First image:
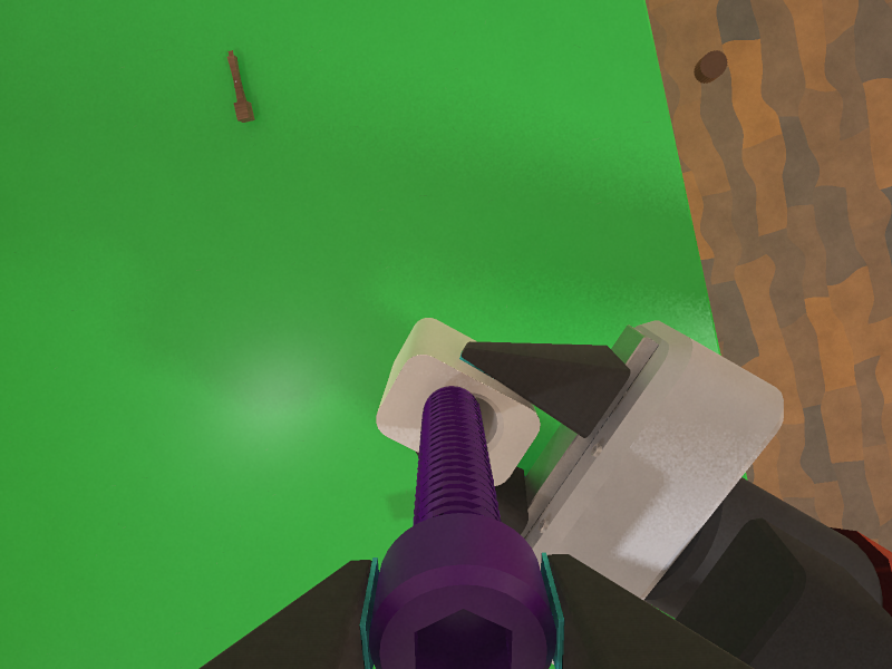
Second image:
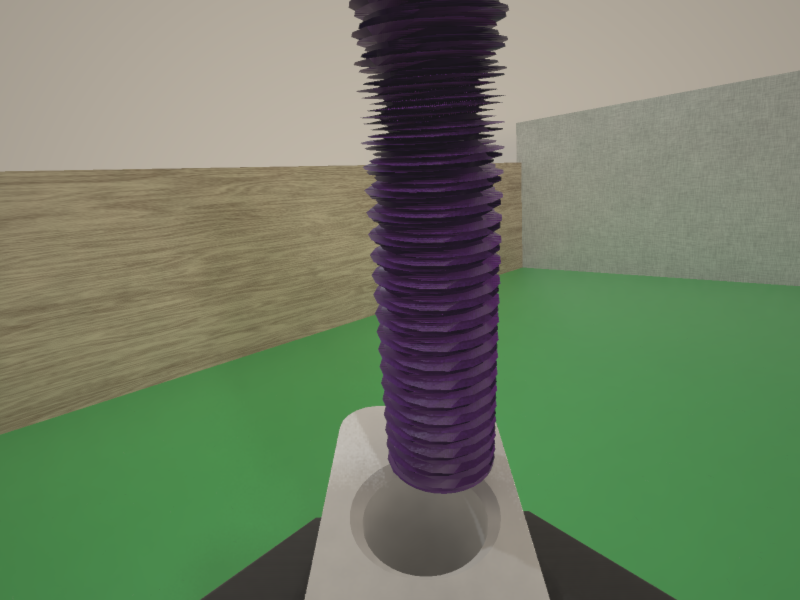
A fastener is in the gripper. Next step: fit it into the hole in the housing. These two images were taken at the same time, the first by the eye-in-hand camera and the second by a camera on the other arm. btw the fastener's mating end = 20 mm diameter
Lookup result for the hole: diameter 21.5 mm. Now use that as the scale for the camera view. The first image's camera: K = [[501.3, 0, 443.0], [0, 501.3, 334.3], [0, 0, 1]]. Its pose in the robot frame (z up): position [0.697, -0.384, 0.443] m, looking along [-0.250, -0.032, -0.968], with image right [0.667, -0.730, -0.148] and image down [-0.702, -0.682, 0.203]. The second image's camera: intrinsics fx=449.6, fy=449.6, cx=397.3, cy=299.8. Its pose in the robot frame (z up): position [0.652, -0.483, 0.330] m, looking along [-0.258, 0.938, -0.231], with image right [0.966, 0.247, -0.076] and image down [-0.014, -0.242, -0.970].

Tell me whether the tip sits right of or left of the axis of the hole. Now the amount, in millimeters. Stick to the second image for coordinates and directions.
right, 3.3 mm
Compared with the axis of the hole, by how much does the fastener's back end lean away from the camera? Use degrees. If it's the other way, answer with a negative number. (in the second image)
-1
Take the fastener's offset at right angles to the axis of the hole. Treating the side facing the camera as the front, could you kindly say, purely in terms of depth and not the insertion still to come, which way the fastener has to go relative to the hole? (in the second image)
Toward the front
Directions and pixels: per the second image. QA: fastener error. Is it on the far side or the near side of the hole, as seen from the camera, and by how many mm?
Far side, 8.7 mm
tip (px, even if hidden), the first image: [451, 411]
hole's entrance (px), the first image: [467, 426]
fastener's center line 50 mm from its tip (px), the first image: [455, 496]
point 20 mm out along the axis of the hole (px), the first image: [470, 453]
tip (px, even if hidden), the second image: [441, 455]
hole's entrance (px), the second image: [424, 509]
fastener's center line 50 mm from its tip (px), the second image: [433, 178]
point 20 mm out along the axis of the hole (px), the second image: [420, 411]
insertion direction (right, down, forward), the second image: [0.05, 0.93, 0.37]
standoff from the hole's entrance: 3.9 mm
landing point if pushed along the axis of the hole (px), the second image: [441, 471]
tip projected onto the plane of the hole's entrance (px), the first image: [451, 407]
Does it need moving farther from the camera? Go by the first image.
Yes.
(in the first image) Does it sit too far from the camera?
No.
